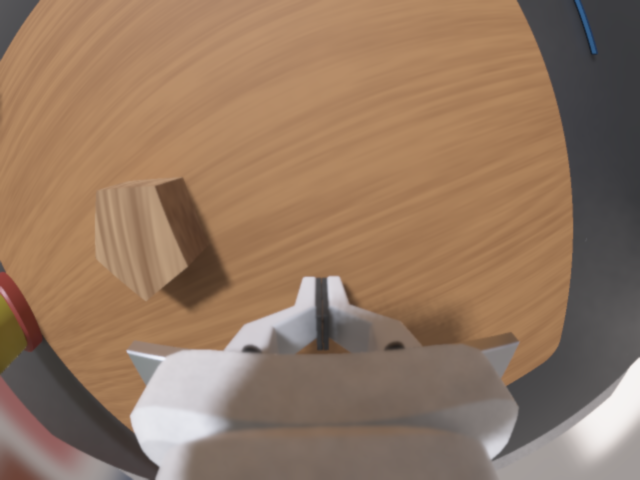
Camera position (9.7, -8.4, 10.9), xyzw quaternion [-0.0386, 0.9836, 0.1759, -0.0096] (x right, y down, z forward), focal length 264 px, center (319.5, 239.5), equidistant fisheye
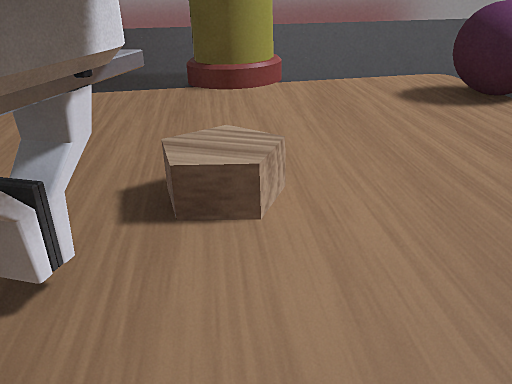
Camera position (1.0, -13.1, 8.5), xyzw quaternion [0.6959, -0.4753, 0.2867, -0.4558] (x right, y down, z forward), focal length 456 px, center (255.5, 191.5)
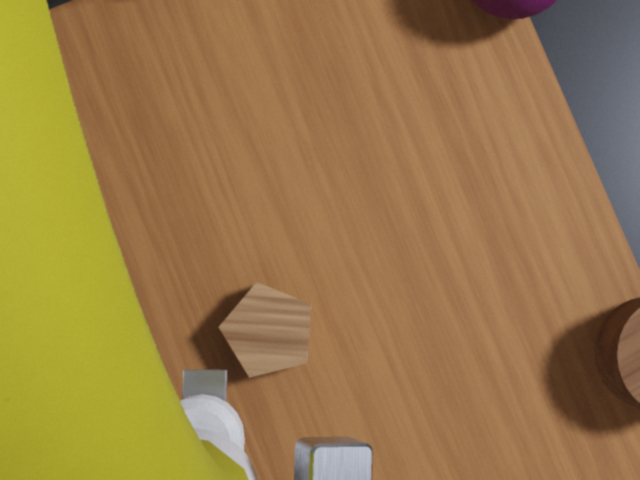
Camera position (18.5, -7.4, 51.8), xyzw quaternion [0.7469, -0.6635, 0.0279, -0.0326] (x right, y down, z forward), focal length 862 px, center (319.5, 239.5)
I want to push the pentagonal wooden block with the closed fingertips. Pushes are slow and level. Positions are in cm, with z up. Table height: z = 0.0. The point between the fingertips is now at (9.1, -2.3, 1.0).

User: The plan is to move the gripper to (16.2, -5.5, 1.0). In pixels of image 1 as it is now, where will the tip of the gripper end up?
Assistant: (163, 211)

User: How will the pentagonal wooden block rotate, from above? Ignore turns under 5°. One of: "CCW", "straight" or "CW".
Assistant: CCW

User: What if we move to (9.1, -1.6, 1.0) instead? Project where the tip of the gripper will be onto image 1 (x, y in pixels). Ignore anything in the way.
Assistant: (320, 306)
